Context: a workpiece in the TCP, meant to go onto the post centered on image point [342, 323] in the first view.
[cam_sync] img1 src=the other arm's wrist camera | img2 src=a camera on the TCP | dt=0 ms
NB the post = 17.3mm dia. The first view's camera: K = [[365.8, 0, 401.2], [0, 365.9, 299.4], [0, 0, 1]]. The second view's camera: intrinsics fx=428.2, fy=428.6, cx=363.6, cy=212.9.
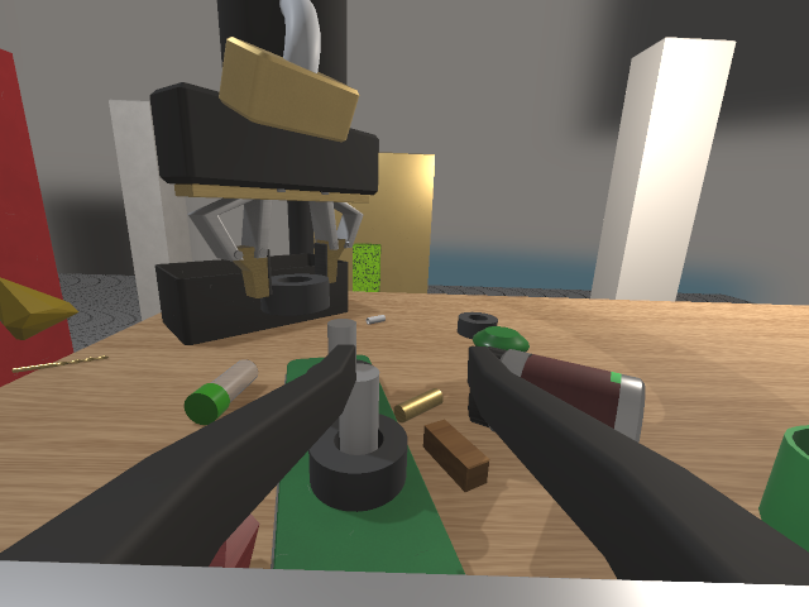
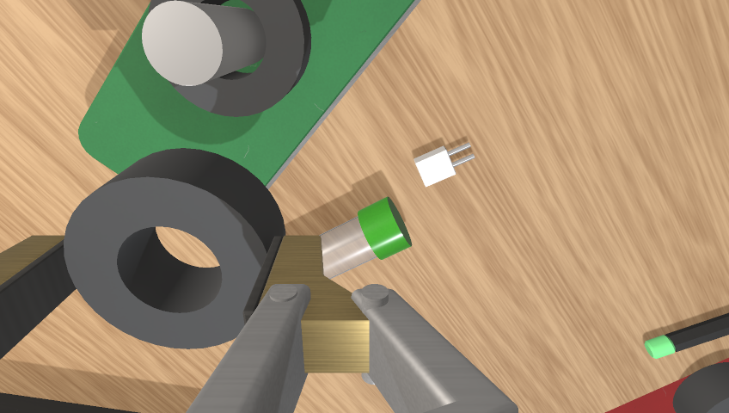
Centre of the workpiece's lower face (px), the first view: (296, 306)
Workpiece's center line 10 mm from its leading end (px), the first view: (295, 292)
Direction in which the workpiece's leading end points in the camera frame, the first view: [-0.01, 0.97, 0.23]
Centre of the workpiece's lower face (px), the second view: (199, 230)
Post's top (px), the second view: (182, 44)
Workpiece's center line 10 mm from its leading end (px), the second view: (185, 251)
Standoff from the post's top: 1.0 mm
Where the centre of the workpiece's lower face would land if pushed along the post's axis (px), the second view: (200, 229)
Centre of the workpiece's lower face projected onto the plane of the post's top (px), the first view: (296, 308)

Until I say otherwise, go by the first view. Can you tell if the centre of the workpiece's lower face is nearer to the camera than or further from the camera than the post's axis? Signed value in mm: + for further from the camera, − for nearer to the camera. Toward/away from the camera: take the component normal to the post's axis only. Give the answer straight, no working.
34.7

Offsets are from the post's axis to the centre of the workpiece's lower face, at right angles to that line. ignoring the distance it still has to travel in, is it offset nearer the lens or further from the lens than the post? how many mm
further from the lens, 34.7 mm

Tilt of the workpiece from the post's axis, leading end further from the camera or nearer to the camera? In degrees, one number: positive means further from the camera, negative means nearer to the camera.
-2

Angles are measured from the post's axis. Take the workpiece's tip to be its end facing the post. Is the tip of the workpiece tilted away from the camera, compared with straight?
No

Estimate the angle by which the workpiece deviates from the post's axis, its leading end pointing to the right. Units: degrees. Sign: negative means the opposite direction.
1

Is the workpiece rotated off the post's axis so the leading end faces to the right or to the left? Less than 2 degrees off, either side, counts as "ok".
ok
